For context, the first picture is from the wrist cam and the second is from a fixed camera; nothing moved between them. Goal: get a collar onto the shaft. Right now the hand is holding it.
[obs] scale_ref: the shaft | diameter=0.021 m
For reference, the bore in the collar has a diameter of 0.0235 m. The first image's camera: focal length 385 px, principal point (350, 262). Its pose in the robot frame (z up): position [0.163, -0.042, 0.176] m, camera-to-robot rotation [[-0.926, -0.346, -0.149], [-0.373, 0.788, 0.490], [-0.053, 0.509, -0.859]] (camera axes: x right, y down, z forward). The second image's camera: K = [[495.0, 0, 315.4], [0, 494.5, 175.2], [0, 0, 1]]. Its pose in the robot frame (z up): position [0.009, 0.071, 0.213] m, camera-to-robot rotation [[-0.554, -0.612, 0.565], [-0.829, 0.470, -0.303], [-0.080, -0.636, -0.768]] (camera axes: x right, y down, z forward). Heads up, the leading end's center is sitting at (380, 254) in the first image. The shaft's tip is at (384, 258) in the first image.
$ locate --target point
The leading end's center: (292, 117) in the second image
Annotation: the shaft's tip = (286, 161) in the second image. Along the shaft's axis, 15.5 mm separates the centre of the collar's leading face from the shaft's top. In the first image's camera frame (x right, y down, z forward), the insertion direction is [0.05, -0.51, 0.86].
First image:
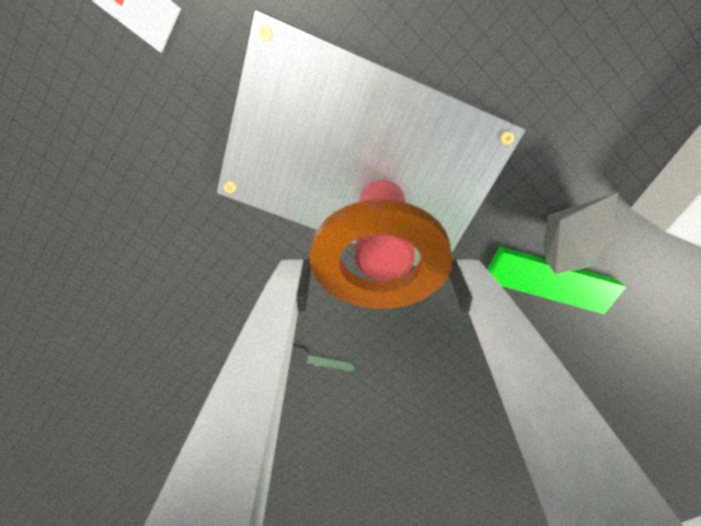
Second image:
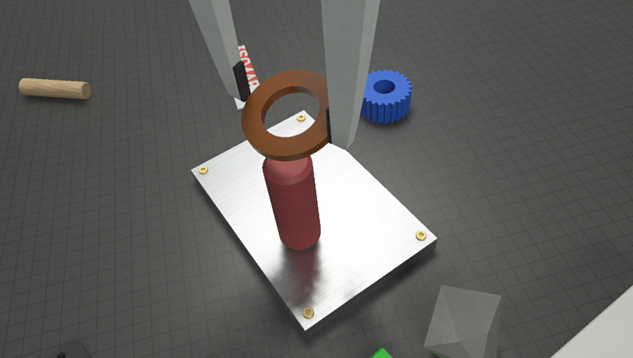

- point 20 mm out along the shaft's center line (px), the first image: (386, 292)
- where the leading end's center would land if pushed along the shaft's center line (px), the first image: (379, 231)
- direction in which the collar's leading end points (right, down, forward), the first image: [0.06, -0.72, 0.70]
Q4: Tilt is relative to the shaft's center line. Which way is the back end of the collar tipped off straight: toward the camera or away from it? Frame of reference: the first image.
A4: The back end is tipped away from the camera.
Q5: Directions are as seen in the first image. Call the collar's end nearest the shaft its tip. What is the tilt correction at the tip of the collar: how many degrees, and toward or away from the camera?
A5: 15.1° away from the camera
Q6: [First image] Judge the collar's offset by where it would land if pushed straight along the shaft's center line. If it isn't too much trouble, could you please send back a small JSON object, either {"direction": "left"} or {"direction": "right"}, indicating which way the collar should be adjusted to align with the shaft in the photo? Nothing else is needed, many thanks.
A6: {"direction": "right"}
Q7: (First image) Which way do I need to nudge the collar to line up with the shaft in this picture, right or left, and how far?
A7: Right, 1.4 mm
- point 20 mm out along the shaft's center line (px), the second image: (280, 127)
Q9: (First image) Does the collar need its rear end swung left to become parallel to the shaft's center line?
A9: no
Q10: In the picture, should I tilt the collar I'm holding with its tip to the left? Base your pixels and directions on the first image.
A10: Yes
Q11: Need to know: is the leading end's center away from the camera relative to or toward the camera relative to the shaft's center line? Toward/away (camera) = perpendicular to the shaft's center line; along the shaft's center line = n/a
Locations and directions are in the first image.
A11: toward
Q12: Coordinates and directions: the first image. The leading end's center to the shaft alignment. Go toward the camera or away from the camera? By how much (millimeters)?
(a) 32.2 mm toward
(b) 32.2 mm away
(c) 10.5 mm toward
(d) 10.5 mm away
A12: d
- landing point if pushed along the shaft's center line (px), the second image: (297, 143)
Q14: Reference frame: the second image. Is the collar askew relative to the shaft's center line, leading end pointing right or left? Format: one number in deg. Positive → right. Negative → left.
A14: 10.6
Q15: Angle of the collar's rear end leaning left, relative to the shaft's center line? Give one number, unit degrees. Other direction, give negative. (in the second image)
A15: 10.6
